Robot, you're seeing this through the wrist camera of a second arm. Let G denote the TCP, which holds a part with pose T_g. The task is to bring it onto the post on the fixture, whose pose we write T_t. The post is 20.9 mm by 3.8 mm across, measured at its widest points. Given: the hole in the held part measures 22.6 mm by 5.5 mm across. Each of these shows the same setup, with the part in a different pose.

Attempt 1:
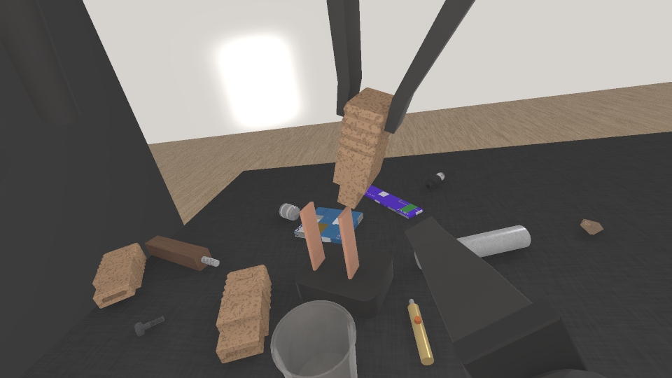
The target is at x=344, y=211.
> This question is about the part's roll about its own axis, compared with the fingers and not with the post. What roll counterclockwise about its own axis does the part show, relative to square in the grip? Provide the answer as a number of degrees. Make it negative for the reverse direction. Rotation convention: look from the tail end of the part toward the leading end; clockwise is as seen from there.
0
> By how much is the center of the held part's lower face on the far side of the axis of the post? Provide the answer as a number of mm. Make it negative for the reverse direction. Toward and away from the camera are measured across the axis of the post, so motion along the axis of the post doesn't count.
8.4
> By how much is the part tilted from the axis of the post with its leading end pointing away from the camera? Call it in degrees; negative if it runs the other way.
16
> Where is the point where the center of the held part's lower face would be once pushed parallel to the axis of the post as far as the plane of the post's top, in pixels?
x=354, y=205

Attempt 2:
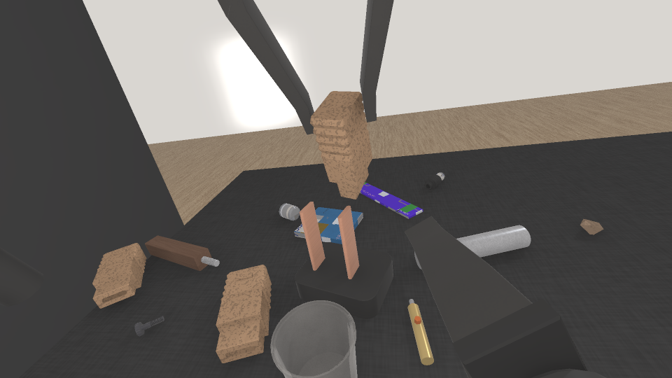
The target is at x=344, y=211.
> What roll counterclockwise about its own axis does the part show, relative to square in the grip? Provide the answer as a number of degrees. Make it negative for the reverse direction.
-27
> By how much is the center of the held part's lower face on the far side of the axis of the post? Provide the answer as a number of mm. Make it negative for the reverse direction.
31.2
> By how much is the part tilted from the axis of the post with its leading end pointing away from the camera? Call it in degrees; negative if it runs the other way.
20
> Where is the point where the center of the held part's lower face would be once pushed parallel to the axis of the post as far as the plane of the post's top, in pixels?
x=356, y=193

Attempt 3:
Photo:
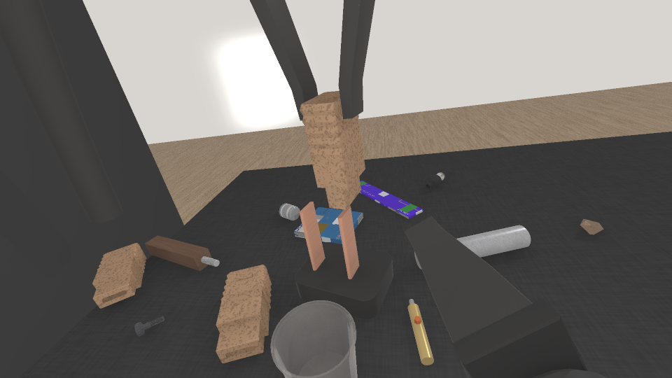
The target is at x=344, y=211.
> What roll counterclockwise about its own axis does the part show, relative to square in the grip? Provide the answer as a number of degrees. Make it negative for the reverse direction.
0
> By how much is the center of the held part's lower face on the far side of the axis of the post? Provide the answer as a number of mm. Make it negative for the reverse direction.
5.1
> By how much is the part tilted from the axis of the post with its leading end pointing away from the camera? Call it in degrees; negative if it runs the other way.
3
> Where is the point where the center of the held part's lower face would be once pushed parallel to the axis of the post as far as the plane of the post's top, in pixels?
x=347, y=208

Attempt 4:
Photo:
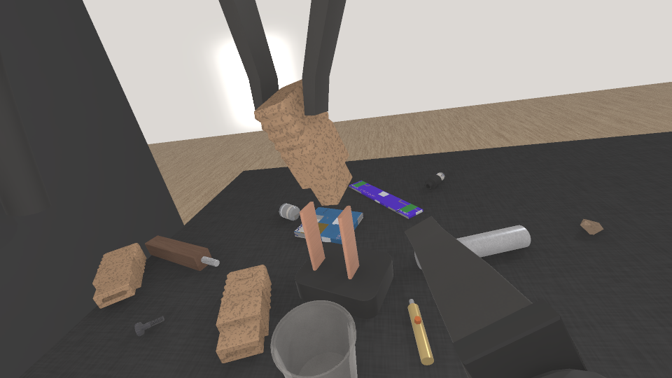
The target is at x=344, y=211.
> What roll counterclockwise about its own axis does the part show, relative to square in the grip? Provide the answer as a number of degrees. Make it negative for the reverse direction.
-1
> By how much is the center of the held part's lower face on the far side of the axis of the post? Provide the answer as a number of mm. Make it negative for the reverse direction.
-4.8
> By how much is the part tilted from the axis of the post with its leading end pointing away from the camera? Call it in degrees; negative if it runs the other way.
7
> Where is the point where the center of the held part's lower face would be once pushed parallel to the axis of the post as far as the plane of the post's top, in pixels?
x=341, y=215

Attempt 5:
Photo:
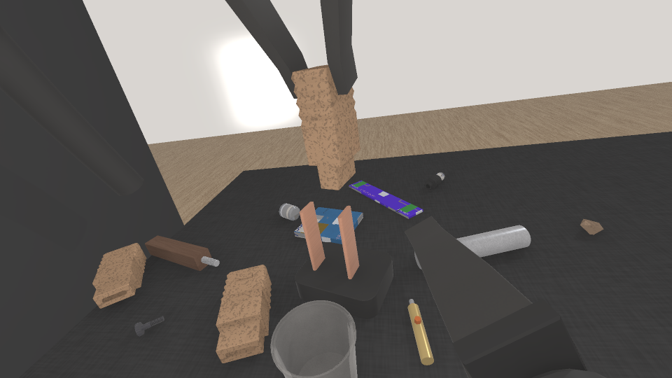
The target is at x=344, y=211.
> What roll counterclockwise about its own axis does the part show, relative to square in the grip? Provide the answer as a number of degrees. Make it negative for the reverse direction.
0
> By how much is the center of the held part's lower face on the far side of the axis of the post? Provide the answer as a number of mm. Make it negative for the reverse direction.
-0.2
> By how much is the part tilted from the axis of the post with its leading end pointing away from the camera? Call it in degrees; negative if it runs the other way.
0
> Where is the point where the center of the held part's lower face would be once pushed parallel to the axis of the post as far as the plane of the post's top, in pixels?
x=344, y=211
